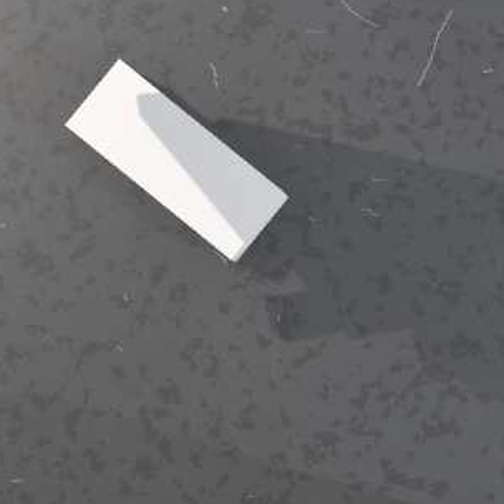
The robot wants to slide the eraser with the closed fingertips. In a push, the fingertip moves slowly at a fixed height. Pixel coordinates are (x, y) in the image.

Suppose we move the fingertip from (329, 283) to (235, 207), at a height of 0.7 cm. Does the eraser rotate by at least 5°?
No.
